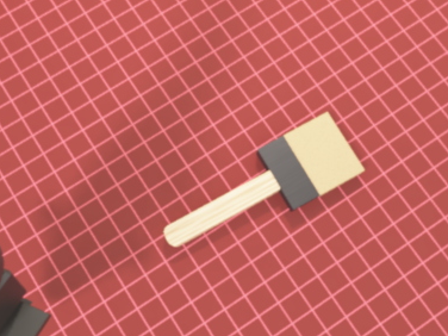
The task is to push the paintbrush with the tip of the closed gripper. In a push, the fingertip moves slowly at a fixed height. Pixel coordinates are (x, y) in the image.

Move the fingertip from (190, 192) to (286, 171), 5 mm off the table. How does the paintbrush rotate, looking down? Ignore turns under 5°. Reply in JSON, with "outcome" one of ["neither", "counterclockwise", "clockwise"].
{"outcome": "neither"}
